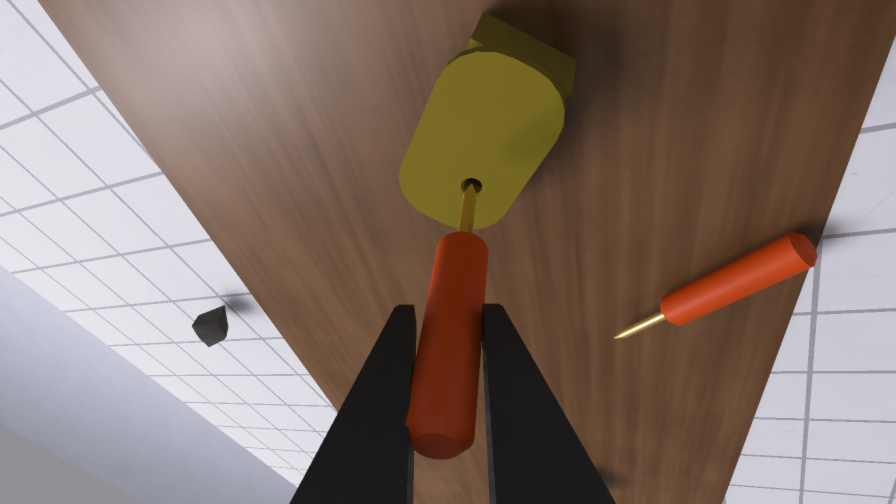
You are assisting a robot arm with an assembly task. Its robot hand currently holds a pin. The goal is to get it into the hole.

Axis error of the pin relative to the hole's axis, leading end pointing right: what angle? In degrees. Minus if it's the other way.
-6
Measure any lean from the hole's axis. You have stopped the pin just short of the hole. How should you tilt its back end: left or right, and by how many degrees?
Left, 6°
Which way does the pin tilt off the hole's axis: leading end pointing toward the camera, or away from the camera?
Away
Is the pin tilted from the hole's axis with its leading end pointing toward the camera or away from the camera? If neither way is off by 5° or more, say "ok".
Away
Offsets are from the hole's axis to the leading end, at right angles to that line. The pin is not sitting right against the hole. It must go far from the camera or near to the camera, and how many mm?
Far from the camera, by 9 mm.
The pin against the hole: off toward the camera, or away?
toward the camera
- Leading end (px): (471,184)
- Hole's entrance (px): (472,187)
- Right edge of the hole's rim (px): (481,190)
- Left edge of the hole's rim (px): (463,184)
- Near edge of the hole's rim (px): (474,180)
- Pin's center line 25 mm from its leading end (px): (463,241)
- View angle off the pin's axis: 33°
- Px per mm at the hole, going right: 3.3
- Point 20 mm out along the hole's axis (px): (457,233)
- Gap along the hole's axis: 9 mm
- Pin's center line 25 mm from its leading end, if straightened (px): (450,248)
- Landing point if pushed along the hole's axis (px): (478,164)
